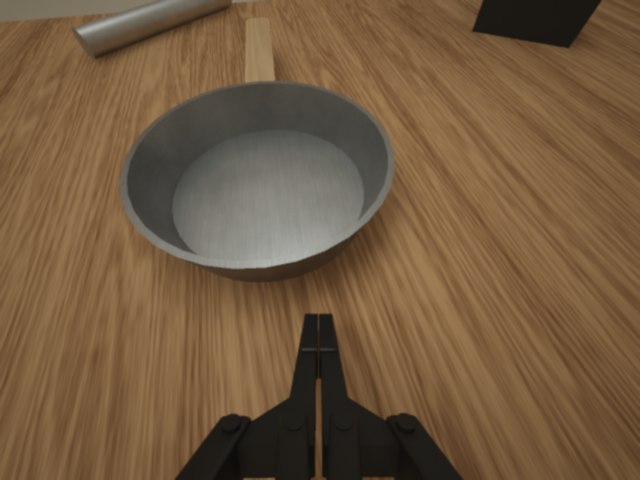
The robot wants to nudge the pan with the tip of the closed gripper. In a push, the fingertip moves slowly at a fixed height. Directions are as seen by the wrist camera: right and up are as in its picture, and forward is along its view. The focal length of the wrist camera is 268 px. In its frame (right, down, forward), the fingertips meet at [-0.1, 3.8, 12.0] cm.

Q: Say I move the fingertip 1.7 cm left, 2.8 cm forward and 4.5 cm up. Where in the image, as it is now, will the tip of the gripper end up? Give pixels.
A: [287, 228]

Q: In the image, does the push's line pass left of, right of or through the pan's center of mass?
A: Through it

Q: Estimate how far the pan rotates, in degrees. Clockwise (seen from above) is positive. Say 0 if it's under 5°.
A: 0
